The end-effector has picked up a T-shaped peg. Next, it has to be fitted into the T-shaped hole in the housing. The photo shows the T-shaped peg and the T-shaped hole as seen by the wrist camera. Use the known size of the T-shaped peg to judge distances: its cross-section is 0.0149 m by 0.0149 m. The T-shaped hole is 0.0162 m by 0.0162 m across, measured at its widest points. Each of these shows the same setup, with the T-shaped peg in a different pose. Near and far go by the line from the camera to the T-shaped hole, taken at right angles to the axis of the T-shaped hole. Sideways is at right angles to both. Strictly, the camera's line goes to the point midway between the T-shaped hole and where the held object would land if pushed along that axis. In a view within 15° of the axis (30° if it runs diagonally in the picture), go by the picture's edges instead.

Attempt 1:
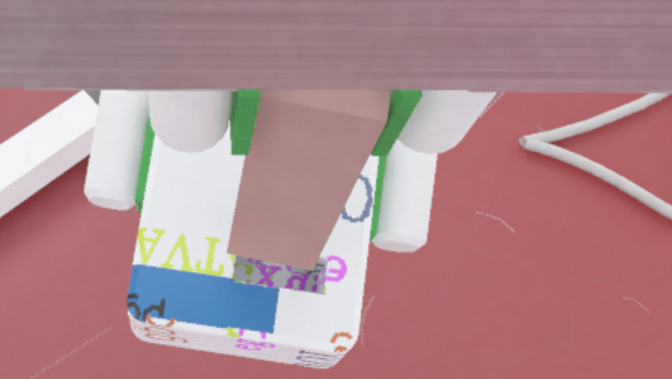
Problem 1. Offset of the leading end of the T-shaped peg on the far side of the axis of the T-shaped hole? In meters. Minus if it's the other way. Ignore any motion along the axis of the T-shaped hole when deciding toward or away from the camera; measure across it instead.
+0.001
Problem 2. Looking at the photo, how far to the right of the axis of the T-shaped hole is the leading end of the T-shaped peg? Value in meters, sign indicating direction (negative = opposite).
-0.002
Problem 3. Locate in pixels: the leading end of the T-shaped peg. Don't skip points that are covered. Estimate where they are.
(277, 221)
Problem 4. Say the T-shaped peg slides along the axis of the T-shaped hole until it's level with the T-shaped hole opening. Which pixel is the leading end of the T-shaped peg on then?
(273, 231)
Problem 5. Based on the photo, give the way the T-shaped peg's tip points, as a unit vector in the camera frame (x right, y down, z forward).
[-0.03, 0.27, 0.96]

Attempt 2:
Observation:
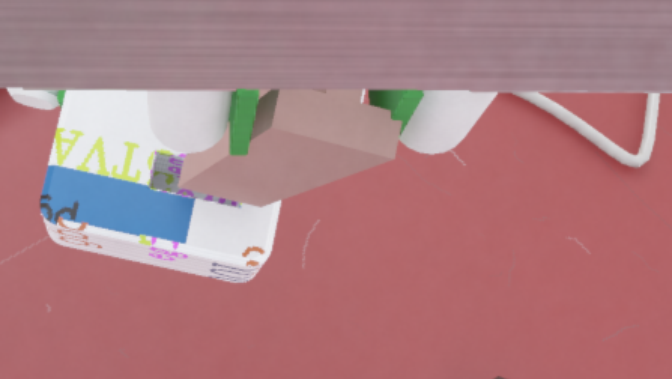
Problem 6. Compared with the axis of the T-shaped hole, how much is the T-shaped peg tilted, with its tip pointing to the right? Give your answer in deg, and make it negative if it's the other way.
-9
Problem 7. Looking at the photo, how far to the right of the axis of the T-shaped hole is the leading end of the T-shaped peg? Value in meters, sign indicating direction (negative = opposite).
+0.004
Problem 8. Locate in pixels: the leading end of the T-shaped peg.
(228, 155)
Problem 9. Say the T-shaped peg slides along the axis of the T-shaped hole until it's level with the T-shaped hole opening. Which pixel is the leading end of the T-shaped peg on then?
(227, 158)
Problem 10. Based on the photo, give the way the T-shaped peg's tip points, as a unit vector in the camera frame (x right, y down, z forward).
[-0.19, 0.03, 0.98]

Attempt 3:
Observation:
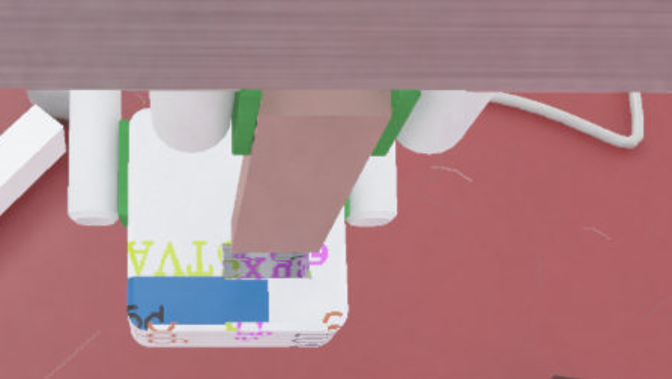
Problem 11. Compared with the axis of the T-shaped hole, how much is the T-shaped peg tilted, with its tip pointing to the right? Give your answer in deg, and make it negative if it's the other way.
0
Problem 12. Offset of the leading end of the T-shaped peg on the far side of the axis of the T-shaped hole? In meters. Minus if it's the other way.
0.000
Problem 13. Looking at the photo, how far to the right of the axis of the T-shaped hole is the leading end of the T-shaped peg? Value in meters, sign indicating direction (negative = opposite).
0.000
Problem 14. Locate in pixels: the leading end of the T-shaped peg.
(274, 210)
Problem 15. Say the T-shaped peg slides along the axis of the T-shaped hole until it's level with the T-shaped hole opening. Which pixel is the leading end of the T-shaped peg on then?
(266, 235)
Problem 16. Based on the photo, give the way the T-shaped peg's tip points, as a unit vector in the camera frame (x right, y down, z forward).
[-0.02, 0.23, 0.97]

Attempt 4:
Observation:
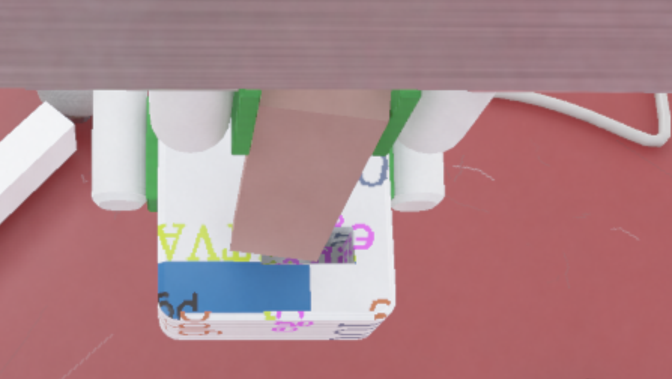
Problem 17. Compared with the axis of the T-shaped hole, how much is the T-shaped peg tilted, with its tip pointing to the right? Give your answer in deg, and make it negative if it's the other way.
0
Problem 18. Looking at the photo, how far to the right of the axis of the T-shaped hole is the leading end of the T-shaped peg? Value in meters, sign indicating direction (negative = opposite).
-0.005
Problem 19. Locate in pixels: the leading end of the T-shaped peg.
(277, 214)
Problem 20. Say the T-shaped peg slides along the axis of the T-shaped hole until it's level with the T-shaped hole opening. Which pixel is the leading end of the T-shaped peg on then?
(276, 217)
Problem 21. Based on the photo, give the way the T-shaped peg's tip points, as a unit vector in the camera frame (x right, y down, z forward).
[-0.02, 0.24, 0.97]

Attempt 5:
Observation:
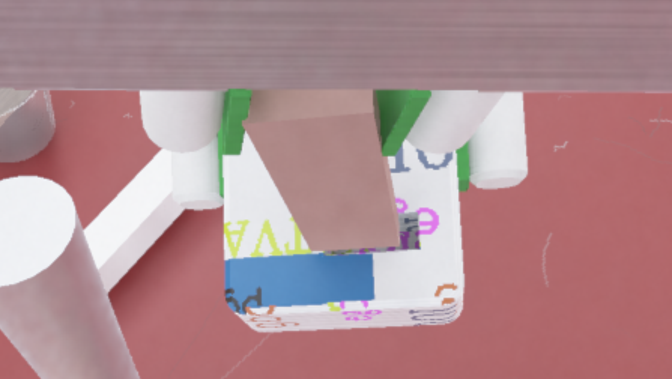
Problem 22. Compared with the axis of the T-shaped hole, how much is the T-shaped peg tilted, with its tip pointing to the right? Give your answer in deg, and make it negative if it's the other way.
0
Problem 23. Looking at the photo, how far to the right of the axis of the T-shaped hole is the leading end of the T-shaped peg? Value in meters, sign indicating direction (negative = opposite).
-0.003
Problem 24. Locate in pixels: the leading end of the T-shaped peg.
(353, 206)
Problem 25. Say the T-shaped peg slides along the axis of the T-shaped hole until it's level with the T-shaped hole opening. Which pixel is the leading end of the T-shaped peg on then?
(354, 210)
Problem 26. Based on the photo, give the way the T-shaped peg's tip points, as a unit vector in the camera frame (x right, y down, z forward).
[0.23, 0.22, 0.95]

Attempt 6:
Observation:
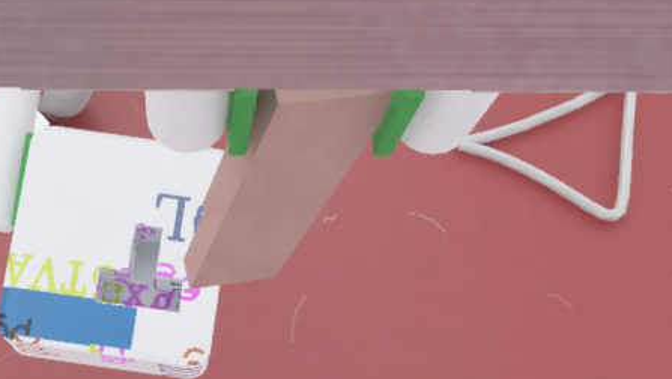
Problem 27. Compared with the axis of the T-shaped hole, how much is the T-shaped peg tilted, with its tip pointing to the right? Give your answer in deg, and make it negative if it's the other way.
-9
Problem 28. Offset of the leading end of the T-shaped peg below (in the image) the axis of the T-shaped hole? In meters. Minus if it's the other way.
+0.002
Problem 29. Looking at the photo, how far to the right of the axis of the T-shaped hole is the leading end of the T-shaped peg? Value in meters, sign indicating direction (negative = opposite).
+0.014
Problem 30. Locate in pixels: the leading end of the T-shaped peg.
(223, 242)
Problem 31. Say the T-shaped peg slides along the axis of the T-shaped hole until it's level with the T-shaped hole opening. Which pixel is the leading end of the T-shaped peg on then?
(217, 274)
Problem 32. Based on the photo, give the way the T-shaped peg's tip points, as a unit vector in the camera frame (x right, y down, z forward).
[-0.17, 0.35, 0.92]

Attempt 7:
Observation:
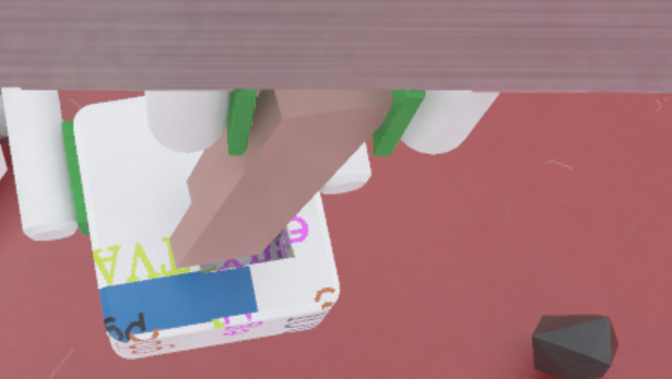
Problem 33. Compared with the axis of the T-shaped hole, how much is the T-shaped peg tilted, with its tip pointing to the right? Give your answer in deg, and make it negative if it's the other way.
-10
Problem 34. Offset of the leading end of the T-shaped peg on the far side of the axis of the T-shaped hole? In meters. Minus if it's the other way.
-0.002
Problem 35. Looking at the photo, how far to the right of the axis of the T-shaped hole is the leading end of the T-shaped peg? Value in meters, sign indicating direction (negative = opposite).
-0.005
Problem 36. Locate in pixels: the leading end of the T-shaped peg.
(208, 220)
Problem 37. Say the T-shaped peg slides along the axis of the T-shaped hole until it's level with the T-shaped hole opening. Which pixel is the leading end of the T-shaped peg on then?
(207, 224)
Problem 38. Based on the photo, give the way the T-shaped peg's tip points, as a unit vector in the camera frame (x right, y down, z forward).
[-0.21, 0.27, 0.94]

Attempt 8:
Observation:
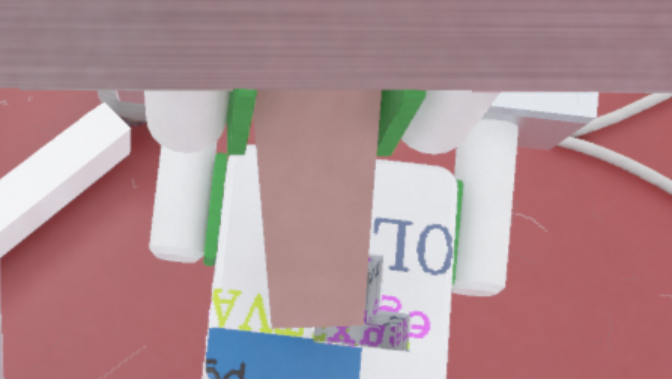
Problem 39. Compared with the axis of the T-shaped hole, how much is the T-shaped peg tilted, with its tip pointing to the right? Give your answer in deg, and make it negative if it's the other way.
+7
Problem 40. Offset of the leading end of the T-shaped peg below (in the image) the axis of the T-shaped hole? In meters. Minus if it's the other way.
-0.001
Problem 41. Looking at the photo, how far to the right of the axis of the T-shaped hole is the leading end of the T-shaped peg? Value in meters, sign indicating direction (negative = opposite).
-0.009
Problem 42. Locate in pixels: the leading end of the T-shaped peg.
(315, 287)
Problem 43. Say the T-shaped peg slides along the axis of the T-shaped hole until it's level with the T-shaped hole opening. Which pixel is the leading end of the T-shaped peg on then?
(311, 293)
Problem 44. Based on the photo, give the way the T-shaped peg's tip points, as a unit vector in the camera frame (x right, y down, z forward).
[0.10, 0.51, 0.86]
